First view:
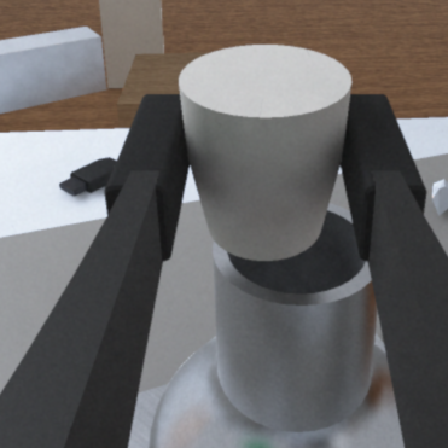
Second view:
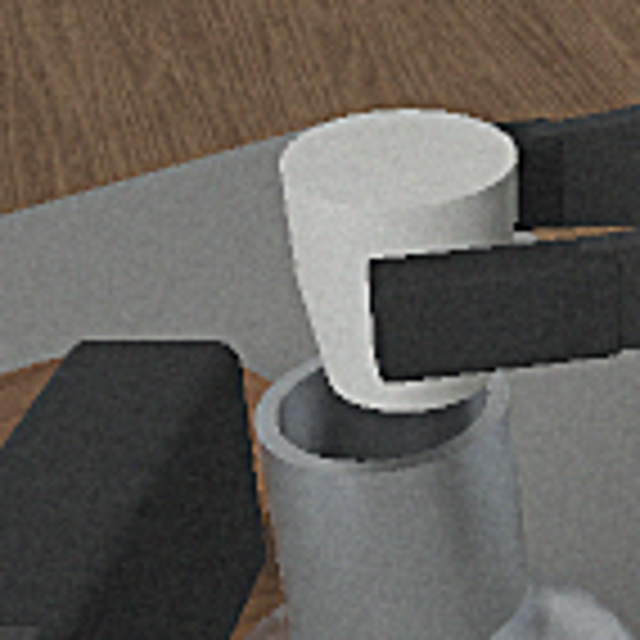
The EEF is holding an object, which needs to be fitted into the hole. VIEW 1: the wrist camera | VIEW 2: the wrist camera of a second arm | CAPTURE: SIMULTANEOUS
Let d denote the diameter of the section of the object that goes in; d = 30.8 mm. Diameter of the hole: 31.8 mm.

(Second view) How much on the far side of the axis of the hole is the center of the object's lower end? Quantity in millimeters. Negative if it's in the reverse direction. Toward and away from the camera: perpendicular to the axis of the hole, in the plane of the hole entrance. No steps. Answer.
-6.9
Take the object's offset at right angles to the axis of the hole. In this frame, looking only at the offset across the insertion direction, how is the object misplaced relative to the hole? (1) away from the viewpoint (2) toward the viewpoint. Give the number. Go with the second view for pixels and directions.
2
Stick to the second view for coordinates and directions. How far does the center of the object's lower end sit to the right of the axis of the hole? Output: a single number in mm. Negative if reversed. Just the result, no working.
+4.9
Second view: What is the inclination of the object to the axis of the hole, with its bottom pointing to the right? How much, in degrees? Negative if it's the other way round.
-3
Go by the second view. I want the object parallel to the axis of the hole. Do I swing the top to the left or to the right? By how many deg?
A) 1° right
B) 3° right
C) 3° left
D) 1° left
C
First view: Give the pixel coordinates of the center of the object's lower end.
(264, 221)
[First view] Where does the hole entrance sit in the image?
(296, 244)
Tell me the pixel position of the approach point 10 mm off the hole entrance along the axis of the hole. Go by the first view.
(297, 207)
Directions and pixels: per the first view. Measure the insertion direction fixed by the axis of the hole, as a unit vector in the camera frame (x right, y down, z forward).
[0.00, 0.93, 0.37]
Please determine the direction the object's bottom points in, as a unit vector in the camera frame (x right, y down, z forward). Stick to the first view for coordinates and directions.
[0.00, 0.91, 0.42]
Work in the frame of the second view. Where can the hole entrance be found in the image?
(382, 403)
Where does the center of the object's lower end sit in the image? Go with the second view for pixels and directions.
(412, 368)
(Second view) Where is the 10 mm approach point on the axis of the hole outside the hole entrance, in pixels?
(375, 346)
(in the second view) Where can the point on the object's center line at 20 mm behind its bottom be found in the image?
(404, 246)
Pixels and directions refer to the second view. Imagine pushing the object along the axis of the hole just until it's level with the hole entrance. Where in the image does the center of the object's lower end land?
(419, 422)
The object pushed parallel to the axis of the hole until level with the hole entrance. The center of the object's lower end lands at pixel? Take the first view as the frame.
(264, 257)
